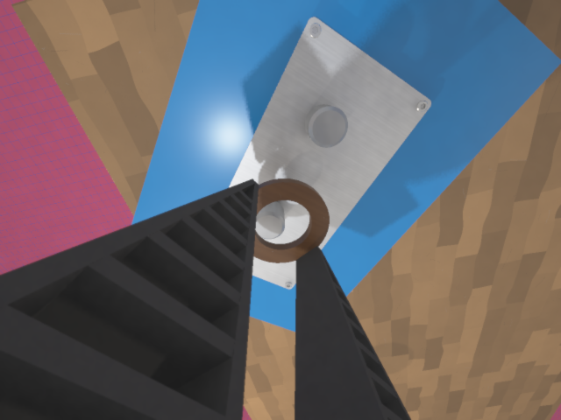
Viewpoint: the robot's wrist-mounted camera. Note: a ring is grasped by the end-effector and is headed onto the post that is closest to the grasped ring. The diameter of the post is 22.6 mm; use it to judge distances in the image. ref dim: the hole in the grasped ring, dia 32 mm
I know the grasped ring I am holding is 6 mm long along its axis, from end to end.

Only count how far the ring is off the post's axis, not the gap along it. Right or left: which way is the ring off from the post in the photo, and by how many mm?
Right, 8.2 mm
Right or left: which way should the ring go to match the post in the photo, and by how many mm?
Left, 8.2 mm
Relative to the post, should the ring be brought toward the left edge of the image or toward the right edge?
It should be brought toward the left edge.
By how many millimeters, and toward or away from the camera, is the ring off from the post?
17.3 mm toward the camera.
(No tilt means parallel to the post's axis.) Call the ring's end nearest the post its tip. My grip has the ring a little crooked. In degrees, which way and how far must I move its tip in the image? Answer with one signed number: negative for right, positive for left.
-4°
